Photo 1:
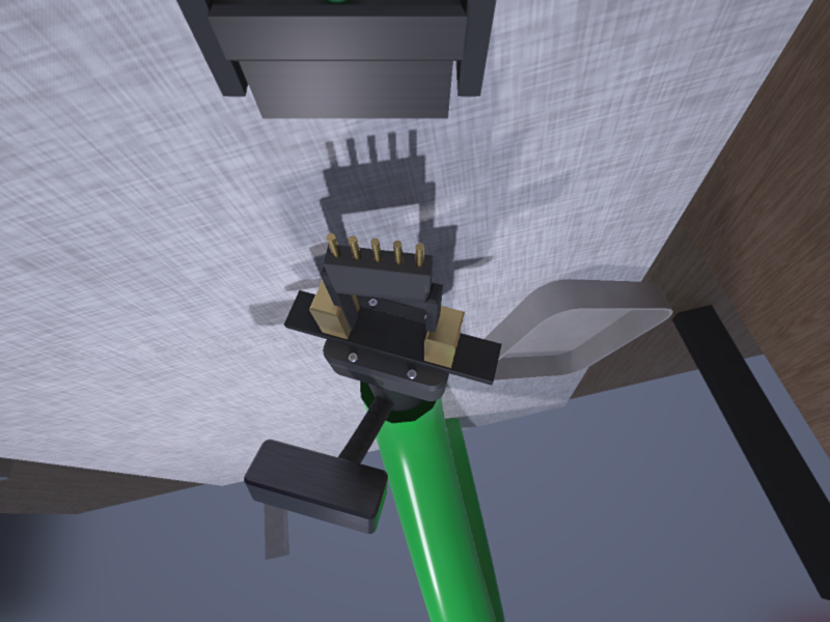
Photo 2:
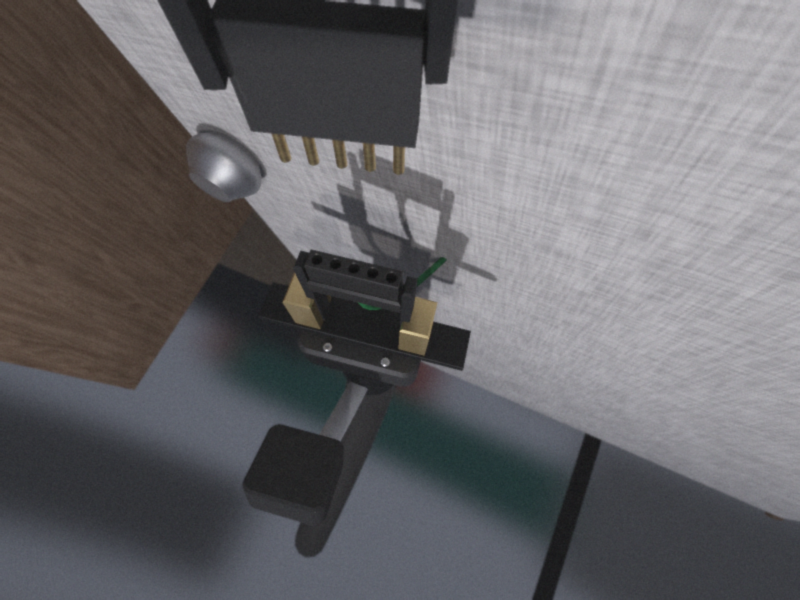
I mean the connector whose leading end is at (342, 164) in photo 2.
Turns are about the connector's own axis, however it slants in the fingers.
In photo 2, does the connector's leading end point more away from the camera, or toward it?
Away
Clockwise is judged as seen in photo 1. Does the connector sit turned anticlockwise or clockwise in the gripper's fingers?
Anticlockwise
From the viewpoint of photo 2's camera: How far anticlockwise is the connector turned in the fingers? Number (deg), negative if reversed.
-9
